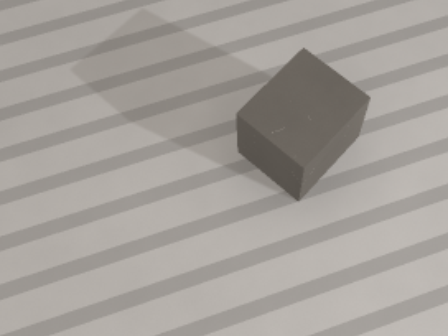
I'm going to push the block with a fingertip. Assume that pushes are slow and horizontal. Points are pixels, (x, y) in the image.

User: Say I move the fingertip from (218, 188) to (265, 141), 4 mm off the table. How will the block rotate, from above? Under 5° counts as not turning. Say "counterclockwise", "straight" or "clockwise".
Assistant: clockwise
